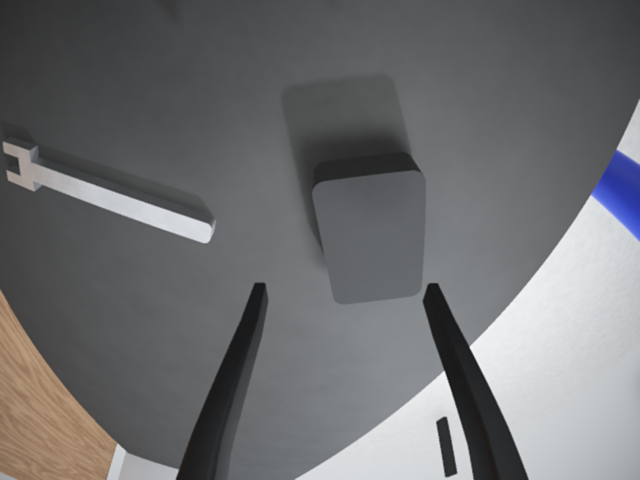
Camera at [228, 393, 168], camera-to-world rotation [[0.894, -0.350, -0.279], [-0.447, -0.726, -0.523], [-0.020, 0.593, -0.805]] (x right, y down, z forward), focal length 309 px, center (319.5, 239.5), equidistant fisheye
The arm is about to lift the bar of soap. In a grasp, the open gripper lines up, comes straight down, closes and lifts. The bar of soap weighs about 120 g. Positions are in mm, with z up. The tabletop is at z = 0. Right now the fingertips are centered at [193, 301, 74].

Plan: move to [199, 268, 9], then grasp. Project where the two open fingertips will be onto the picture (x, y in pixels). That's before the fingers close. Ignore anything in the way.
[316, 250] and [421, 251]

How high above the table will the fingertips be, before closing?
9 mm

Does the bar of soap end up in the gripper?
Yes.

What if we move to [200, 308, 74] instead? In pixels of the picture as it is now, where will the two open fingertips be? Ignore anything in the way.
[270, 277] and [434, 278]

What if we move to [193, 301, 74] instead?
[267, 292] and [425, 293]
